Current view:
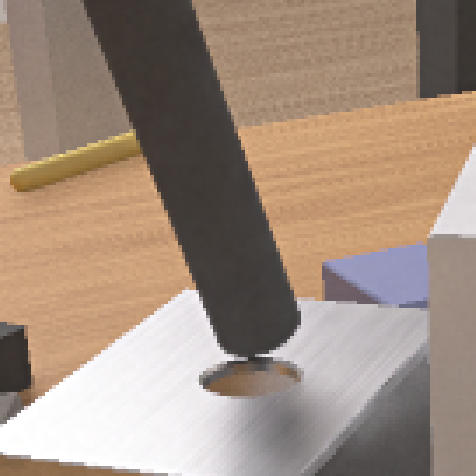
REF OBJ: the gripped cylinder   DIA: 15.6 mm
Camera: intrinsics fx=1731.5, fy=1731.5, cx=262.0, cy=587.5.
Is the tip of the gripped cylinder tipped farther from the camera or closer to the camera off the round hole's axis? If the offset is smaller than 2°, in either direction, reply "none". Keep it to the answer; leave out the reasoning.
farther
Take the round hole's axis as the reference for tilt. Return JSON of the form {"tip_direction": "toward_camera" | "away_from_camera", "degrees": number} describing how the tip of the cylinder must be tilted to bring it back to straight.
{"tip_direction": "toward_camera", "degrees": 16}
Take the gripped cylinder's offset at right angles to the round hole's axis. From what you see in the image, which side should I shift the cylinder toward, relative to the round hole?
The left
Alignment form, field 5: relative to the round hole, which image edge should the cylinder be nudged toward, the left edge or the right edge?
Left edge
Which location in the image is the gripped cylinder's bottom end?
[260, 330]
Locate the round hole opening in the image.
[251, 376]
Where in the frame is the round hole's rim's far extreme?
[250, 359]
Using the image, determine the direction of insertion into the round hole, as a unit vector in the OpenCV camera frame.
[0.07, 0.88, 0.48]
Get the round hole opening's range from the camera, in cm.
31.3 cm
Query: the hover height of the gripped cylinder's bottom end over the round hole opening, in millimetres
8.0
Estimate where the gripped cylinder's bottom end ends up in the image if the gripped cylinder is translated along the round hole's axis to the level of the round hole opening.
[263, 373]
